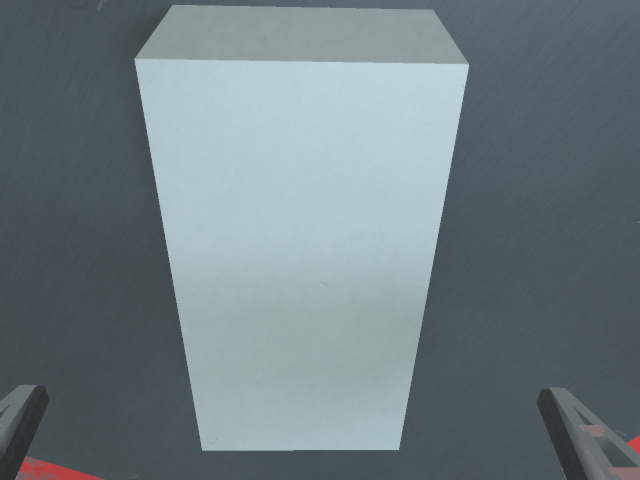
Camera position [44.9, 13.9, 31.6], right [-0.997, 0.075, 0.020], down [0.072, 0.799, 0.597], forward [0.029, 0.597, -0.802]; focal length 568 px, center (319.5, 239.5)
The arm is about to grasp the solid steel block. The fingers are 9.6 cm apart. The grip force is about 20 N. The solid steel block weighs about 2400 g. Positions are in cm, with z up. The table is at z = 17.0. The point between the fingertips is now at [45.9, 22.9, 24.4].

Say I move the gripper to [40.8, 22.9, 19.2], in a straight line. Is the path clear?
No
